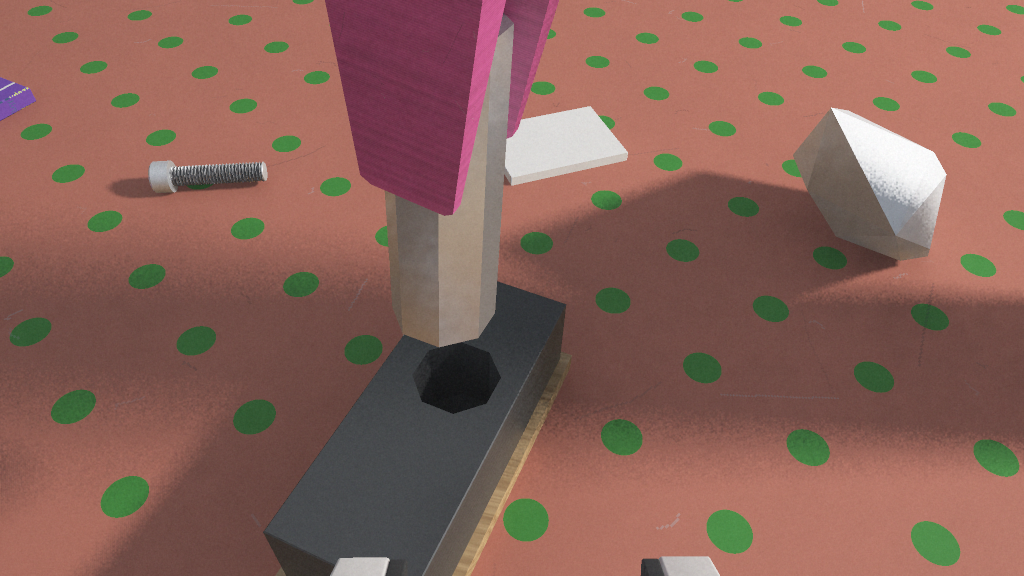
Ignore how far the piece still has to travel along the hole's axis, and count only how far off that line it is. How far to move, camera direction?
18 mm away from the camera.
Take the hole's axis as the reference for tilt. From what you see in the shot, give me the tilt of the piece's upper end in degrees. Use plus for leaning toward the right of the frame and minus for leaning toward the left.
3°
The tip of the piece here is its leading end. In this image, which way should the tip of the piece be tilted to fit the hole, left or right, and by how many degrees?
Right, 3 degrees
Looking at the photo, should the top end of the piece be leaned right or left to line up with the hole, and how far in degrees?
Left, 3°
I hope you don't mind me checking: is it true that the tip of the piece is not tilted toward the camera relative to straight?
No
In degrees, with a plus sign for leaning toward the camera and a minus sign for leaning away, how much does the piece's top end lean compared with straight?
-5°
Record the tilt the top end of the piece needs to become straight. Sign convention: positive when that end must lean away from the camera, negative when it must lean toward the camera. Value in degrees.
-5°
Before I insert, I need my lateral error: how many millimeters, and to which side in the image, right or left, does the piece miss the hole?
2 mm, left
